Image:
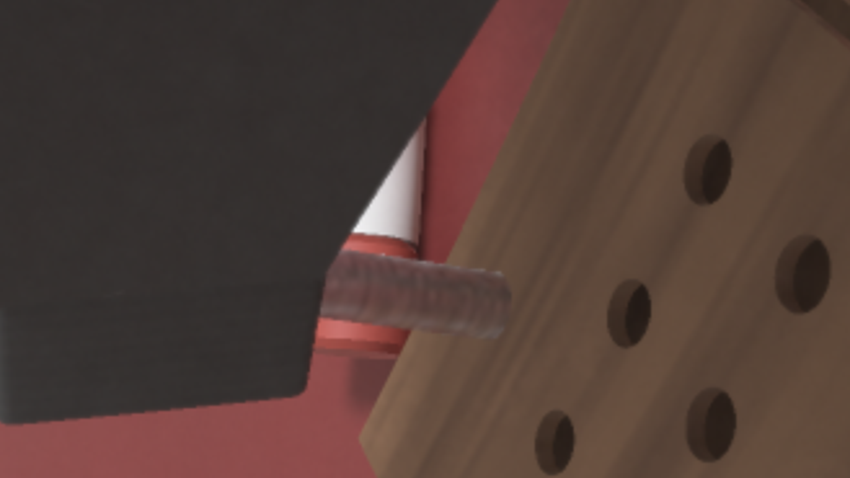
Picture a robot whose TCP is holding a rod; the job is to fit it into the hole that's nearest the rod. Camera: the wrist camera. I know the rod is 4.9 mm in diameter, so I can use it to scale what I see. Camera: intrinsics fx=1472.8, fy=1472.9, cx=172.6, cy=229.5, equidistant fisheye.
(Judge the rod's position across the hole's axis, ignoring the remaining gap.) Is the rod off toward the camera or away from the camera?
away from the camera
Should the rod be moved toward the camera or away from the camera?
toward the camera
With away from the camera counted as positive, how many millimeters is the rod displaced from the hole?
0.9 mm
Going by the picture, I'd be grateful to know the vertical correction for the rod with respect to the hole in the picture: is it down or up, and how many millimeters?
Up, 0.9 mm
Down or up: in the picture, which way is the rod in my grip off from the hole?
down
